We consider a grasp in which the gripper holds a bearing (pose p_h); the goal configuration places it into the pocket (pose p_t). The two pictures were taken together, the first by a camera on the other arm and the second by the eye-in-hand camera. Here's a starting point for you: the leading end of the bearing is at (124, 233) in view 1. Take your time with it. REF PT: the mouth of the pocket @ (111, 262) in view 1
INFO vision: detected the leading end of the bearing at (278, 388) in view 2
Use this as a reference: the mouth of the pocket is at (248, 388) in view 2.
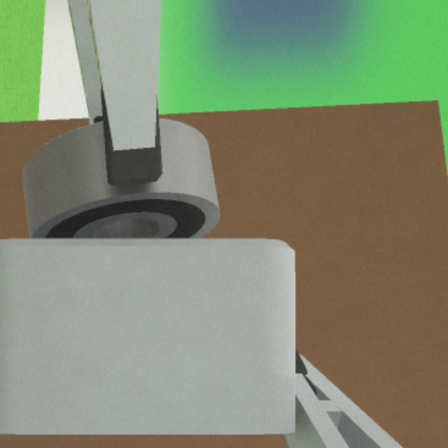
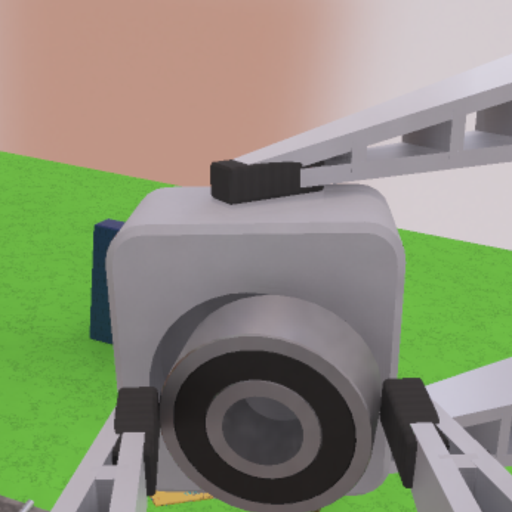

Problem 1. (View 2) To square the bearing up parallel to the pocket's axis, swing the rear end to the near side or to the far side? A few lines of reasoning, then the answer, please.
If it were straight, the bearing would be seen about 25° from end-on
It's seen about 34° from end-on
Its rear end leans 34 - 25 = 9° to the far side, so its leading end points to the near side
Final answer: near side
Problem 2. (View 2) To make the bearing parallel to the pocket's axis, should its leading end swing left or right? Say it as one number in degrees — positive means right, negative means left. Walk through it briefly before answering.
Leading end at (278, 388)
10 mm back along its center line: (267, 418)
If it were straight, that would be at (276, 412)
The difference has a component of 8.8 px left
At about 5.81 px/mm, that's 8.8 / 5.81 = 1.5 mm
Its rear end leans asin(1.5 / 10) = 9° that way, so its leading end points right
Final answer: -9
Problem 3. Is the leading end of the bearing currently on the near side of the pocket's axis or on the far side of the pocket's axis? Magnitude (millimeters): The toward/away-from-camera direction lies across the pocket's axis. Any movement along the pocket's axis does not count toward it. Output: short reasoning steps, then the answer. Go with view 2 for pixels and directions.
View 2: leading end at (278, 388), pocket at (248, 388)
View 1: leading end at (124, 233), pocket at (111, 262)
Let g be the gap along the axis, d the offset away from view 2's camera, and s the offset to the right in view 2
s ≈ 5.6 mm
In view 2 it looks -0.8 mm out along the axis: 0.42 g + 0.91 d - 0.04 s = -0.8
In view 1 it looks 5.7 mm out along the axis: 0.99 g - 0.01 d + 0.15 s = 5.7
Solving: g = 4.9 mm, d = -2.9 mm
Final answer: 2.9 mm to the near side
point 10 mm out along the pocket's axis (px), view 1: (111, 213)
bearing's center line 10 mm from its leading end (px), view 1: (117, 185)
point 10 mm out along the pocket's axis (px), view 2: (244, 411)
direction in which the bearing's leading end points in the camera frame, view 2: [0.27, -0.57, 0.78]
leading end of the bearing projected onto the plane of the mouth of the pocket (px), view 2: (279, 377)
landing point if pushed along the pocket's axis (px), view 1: (124, 258)
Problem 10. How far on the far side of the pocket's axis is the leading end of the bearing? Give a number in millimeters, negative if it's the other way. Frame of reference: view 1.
-5.7
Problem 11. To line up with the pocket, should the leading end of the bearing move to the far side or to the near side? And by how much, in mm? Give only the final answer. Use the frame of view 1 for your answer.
5.7 mm to the far side
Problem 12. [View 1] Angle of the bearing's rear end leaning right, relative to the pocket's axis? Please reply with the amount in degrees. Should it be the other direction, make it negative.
-8
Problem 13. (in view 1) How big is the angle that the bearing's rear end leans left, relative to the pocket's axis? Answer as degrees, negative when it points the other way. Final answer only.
8
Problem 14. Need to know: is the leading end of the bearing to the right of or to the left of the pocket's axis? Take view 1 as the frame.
right
